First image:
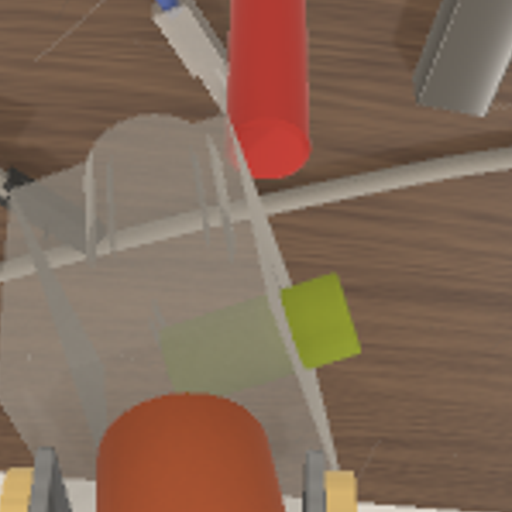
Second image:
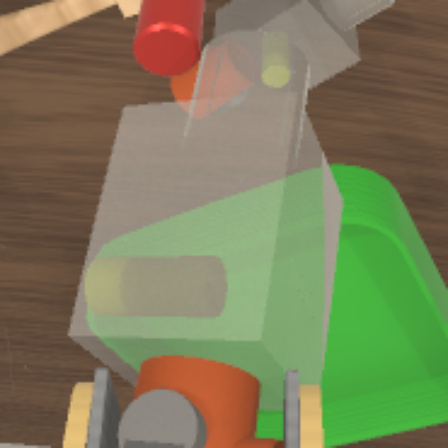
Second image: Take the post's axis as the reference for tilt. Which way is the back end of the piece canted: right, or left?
It's canted left.
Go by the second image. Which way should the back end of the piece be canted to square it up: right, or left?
It should be canted right.
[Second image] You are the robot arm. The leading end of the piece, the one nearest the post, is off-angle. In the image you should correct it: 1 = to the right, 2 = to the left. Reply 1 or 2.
2
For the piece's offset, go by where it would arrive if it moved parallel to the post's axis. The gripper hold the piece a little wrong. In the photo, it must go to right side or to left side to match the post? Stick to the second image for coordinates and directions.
Left side
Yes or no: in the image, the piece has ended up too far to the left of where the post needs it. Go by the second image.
No
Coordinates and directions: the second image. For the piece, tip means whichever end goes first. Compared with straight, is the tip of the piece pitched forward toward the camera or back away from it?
The tip is pitched forward toward the camera.
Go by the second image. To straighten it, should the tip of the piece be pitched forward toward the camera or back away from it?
The tip should be pitched back away from the camera.
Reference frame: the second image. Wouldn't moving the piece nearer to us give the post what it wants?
No
